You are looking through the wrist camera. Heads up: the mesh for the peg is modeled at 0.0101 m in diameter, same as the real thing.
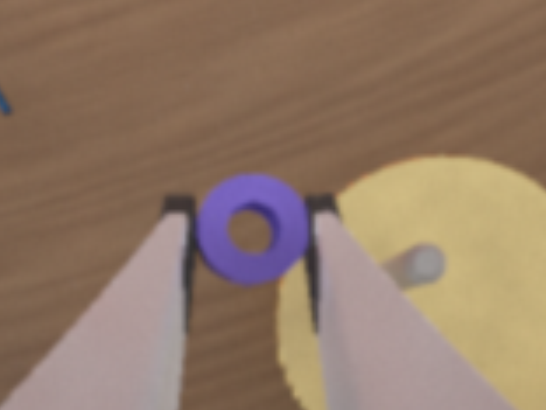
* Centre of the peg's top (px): x=427, y=262
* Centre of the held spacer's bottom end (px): x=246, y=234
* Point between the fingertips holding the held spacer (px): x=249, y=227
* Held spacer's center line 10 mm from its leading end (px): x=251, y=230
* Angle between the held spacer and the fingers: 35°
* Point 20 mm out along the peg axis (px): x=448, y=255

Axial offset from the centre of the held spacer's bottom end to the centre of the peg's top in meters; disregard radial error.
Can't tell exactly from nearly end-on: about 0.000 to 0.008 m. A side view would help.
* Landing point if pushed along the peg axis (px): x=246, y=235
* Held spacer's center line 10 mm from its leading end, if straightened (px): x=246, y=229

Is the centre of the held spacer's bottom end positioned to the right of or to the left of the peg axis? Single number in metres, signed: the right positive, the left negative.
-0.041

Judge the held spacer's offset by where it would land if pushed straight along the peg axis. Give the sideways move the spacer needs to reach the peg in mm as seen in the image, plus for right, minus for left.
+41 mm

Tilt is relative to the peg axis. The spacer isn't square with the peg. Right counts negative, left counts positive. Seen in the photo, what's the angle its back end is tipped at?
-6°

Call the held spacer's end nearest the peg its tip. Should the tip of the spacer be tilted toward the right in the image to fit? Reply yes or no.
yes

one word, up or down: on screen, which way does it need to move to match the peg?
down

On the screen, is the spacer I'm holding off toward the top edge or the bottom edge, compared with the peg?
top
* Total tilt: 6°
